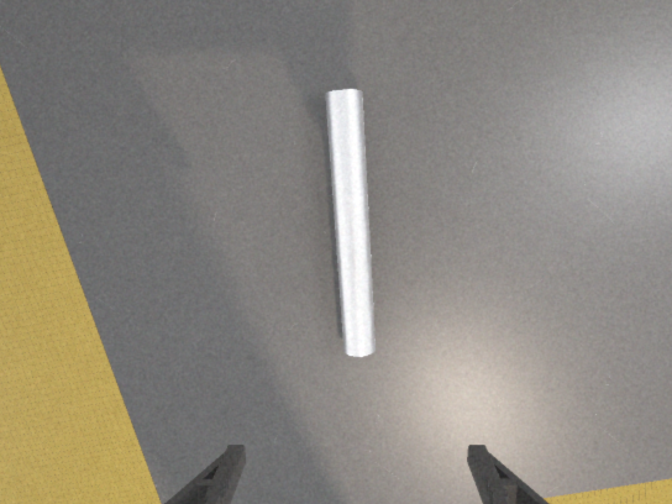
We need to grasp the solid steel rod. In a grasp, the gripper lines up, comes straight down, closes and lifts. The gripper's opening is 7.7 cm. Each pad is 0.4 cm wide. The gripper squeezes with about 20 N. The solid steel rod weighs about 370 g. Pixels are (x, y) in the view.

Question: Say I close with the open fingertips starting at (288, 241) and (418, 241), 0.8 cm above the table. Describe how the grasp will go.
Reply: It's held firmly, and lifts cleanly.
